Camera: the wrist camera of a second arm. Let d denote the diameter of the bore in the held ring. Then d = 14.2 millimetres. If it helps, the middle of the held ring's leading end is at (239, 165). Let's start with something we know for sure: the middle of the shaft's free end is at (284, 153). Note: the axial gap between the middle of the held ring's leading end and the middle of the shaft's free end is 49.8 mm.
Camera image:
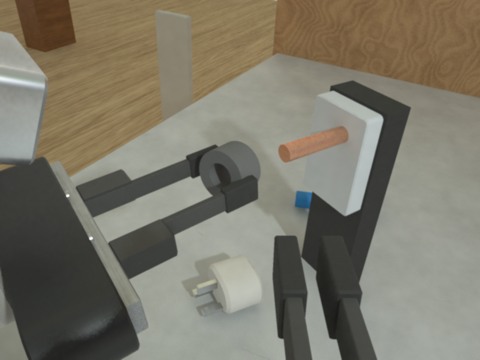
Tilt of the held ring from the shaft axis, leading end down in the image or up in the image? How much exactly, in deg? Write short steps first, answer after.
Leading end at (239, 165)
10 mm back along its center line: (228, 171)
If it were straight, that would be at (223, 170)
The difference has a component of 2.5 px down in the image
At about 1.91 px/mm, that's 2.5 / 1.91 = 1.3 mm
Its back end leans asin(1.3 / 10) = 7° that way, so its leading end points up in the image
So: 7° up
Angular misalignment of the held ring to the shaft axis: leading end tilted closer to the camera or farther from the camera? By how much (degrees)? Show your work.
If it were straight, the held ring would be seen about 61° from end-on
It's seen about 42° from end-on
Its back end leans 61 - 42 = 19° closer to the camera, so its leading end points farther from the camera
So: 19° farther
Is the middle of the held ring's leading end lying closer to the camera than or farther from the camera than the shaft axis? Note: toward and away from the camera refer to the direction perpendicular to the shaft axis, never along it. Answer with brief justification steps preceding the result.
Leading end at (239, 165), shaft at (284, 153)
Gap along the axis ≈ 49.8 mm
Pushed straight on, it lands at (309, 142)
Its miss has a component of 27.5 px closer to the camera
Scale that way ≈ 0.97 px/mm
Offset = 27.5 / 0.97 = 28.4 mm
So: closer
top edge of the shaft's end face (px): (281, 144)
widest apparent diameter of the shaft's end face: 19 px
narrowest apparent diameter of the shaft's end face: 11 px
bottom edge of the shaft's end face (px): (287, 162)
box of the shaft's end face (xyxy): [278, 144, 290, 162]
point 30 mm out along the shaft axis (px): (246, 166)
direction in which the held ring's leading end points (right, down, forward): [0.58, -0.35, 0.73]
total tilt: 21°
